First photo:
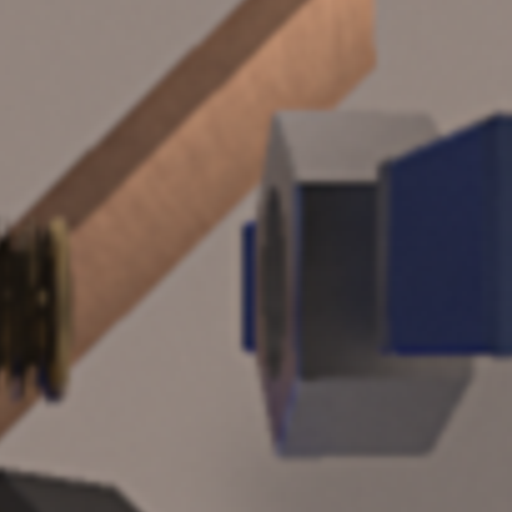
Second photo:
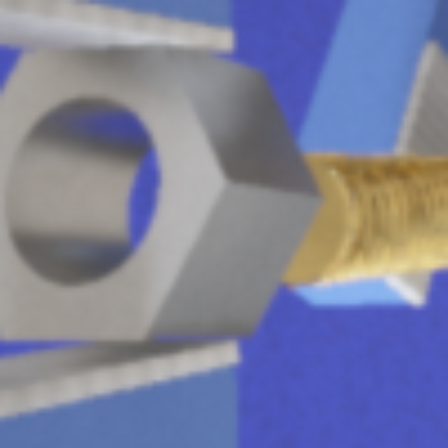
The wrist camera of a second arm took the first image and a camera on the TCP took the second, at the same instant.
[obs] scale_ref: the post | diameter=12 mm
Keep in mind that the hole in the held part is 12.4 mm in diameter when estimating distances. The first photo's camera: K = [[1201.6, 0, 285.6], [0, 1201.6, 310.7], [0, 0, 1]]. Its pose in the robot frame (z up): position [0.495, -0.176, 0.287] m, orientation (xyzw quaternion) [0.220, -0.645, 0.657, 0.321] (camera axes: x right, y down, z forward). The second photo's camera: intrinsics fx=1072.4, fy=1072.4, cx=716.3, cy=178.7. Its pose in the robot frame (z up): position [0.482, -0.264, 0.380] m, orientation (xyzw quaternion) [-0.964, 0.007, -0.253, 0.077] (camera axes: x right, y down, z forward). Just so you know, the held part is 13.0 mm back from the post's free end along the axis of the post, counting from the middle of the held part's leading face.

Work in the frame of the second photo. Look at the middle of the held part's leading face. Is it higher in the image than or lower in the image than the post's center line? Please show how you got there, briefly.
Leading end at x=196, y=205, post at x=292, y=220
Gap along the axis ≈ 13.0 mm
Pushed straight on, it lands at x=308, y=202
Its miss has a component of 17.1 px toward the top of the picture
Scale that way ≈ 11.71 px/mm
Offset = 17.1 / 11.71 = 1.5 mm
Answer: higher
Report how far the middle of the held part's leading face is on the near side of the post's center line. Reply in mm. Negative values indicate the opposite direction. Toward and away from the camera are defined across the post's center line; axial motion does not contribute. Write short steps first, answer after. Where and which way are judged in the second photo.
The second photo: leading end at x=196, y=205, post at x=292, y=220
The first photo: leading end at x=273, y=284, post at x=64, y=310
Let g be the gap along the axis, d the offset away from the second photo's camera, and s the offset downward in the second photo
s ≈ -1.5 mm
In the second photo it looks 6.5 mm out along the axis: 0.61 g + 0.8 d + 0.01 s = 6.5
In the first photo it looks 13.0 mm out along the axis: 1.0 g - 0.08 s = 13.0
Solving: g = 12.9 mm, d = -1.7 mm
Answer: +1.7
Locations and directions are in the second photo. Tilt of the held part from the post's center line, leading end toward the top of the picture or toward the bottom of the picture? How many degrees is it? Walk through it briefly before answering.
Leading end at x=196, y=205
10 mm back along its center line: x=83, y=190
If it were straight, that would be at x=82, y=209
The difference has a component of 19.3 px toward the top of the picture
At about 15.47 px/mm, that's 19.3 / 15.47 = 1.2 mm
Its rear end leans asin(1.2 / 10) = 7° that way, so its leading end points toward the bottom of the picture
Answer: down, 7°
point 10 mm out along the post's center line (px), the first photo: x=222, y=310
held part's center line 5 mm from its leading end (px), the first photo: x=350, y=284
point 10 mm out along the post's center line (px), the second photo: x=207, y=225
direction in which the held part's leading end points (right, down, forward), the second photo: [0.27, 0.13, 0.96]
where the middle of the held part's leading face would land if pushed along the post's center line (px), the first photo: x=66, y=283
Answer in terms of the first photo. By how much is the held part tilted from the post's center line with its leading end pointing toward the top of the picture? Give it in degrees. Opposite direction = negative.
0
